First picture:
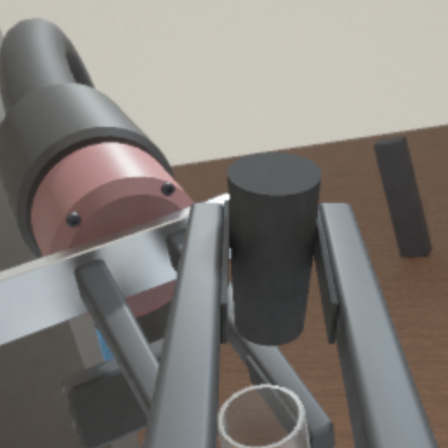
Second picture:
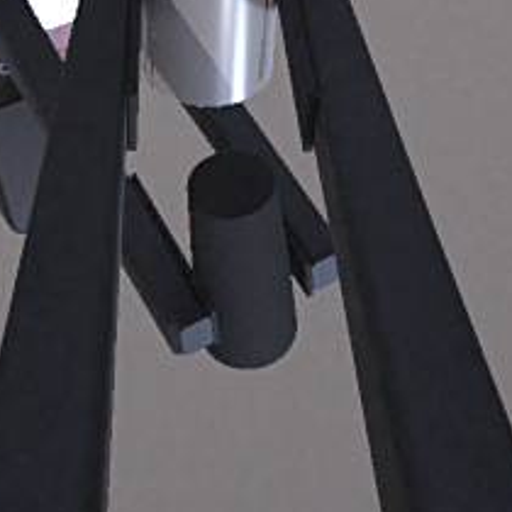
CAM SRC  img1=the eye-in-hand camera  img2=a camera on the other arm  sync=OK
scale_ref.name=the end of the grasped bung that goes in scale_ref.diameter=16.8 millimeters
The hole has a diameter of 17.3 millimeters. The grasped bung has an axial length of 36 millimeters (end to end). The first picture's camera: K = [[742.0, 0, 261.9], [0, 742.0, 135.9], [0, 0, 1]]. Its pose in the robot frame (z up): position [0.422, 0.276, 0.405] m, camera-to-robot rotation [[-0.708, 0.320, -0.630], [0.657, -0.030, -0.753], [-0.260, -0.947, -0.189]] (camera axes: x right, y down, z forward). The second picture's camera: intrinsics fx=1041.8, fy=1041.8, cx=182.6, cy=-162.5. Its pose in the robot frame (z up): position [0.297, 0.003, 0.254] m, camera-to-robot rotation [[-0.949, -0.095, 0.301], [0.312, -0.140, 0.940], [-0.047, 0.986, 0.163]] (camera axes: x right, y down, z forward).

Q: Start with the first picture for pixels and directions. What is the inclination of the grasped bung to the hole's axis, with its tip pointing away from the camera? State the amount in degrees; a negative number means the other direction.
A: 1

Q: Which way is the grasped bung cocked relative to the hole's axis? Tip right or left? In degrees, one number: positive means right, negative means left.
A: -8

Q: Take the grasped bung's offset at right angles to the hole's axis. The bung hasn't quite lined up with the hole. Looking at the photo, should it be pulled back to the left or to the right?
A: It should be pulled back to the left.

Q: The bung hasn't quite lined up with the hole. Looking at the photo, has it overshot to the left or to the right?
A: It has overshot to the right.

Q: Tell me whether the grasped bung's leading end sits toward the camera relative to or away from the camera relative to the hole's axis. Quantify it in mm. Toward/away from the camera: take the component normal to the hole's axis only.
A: 0 mm
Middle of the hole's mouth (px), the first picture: (260, 415)
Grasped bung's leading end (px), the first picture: (269, 322)
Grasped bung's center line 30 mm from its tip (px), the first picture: (273, 197)
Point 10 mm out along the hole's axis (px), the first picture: (255, 381)
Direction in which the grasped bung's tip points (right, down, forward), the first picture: [-0.02, 0.91, 0.42]
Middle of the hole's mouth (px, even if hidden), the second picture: (207, 65)
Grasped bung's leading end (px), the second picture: (230, 183)
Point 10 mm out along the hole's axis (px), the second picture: (205, 117)
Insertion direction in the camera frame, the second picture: [0.02, -0.91, -0.42]
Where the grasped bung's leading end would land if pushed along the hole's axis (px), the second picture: (237, 59)
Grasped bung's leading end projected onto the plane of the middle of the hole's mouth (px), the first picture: (282, 411)
